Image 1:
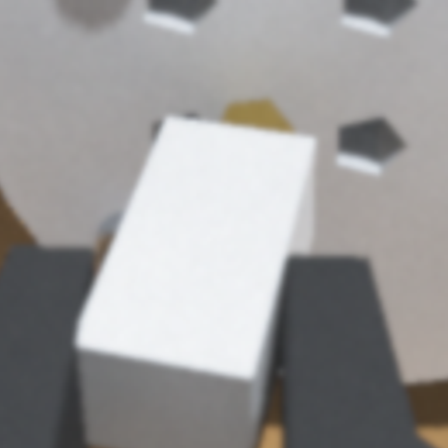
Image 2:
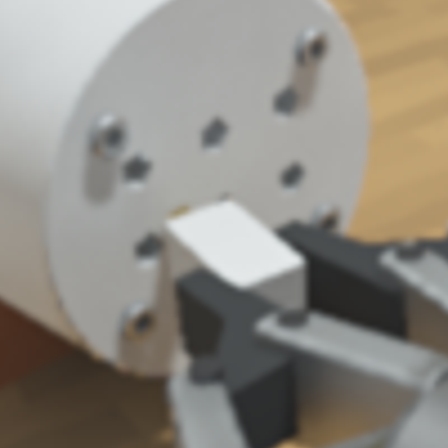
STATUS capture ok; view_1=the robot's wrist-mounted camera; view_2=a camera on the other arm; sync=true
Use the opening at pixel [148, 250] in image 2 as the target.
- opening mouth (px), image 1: [183, 142]
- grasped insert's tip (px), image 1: [258, 123]
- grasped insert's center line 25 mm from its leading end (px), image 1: [174, 381]
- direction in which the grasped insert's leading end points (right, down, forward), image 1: [0.23, -0.51, 0.83]
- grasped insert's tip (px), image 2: [181, 221]
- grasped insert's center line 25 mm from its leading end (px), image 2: [263, 295]
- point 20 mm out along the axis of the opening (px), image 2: [233, 293]
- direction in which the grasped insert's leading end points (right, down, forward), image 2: [-0.59, -0.45, 0.67]
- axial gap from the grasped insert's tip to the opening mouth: 0.7 mm
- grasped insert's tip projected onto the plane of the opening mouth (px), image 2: [178, 220]
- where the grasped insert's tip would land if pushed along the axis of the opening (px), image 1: [259, 117]
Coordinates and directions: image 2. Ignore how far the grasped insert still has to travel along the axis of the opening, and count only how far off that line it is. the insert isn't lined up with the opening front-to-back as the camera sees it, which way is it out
back, away from the camera
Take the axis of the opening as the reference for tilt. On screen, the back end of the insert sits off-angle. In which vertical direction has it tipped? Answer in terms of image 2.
Down
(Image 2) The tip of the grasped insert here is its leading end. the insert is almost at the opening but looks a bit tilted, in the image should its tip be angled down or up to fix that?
its tip should be angled down.
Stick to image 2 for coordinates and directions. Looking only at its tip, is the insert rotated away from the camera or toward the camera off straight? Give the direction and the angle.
Away from the camera, 5.6°
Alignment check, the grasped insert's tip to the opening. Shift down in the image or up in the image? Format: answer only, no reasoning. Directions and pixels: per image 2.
down
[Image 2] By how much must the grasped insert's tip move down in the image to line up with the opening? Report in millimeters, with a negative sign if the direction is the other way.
6.3
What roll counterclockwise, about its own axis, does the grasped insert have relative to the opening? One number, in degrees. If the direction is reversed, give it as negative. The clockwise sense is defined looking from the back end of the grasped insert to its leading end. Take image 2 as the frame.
0.1
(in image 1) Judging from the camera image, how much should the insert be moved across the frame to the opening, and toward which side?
6.1 mm toward the left
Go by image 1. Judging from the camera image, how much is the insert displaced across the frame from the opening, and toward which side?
6.1 mm toward the right
